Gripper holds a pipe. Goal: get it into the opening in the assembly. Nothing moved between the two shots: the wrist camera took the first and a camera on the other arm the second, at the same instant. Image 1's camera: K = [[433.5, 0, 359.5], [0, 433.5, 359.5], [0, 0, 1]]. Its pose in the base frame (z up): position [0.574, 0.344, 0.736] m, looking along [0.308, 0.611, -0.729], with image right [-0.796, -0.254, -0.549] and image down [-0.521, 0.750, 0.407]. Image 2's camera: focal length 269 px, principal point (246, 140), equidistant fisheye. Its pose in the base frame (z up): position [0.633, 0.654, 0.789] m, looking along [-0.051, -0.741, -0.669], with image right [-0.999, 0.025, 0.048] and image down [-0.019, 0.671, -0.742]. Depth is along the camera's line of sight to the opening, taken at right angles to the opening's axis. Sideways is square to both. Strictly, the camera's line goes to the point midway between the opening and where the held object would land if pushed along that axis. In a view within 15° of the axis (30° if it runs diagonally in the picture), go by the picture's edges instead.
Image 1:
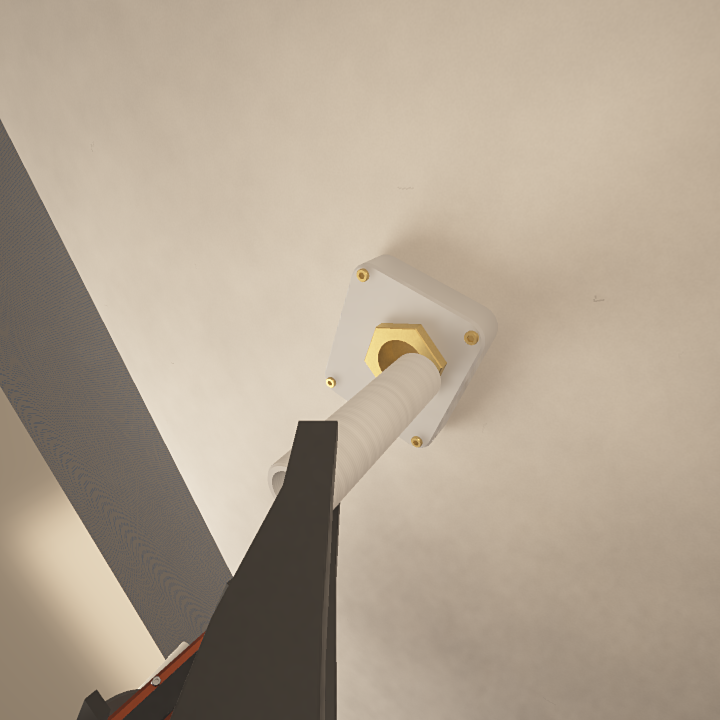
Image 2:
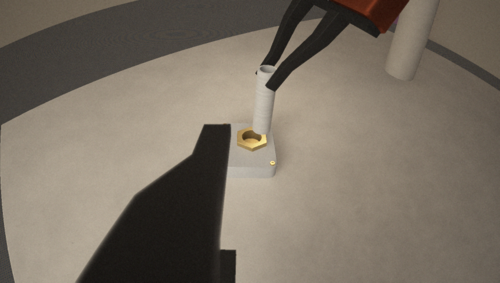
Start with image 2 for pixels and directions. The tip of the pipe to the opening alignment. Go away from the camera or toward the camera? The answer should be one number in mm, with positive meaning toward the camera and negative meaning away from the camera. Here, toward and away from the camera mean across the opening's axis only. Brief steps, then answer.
Image 2: tip at (261, 128), opening at (251, 136)
Image 1: tip at (416, 376), opening at (400, 364)
Let g be the gap along the axis, d the offset away from image 2's camera, and s the offset to the right in image 2
s ≈ 9.0 mm
In image 2 it looks 8.9 mm out along the axis: 0.75 g + 0.66 d - 0.01 s = 8.9
In image 1 it looks -1.6 mm out along the axis: 0.63 g - 0.75 d - 0.19 s = -1.6
Solving: g = 7.0 mm, d = 5.7 mm
Answer: 5.7
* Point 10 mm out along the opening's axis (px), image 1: (387, 375)
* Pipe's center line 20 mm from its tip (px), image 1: (390, 402)
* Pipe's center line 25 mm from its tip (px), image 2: (263, 109)
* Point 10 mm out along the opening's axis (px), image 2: (252, 129)
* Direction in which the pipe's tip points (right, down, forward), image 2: [-0.05, 0.75, 0.66]
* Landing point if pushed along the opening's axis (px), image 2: (260, 133)
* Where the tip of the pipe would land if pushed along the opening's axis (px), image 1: (425, 368)
